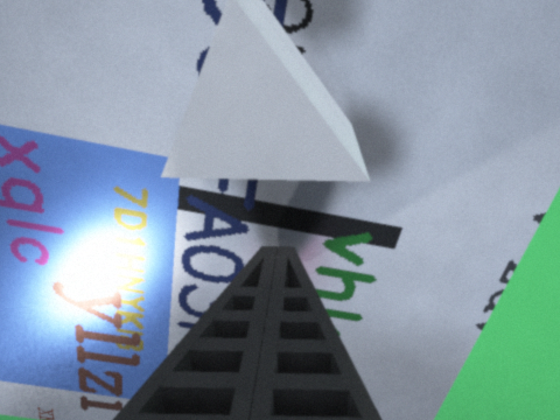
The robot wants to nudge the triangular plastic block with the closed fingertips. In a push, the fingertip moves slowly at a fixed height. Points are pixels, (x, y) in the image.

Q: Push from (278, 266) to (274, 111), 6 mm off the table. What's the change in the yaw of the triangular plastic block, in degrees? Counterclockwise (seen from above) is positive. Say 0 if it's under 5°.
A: 0
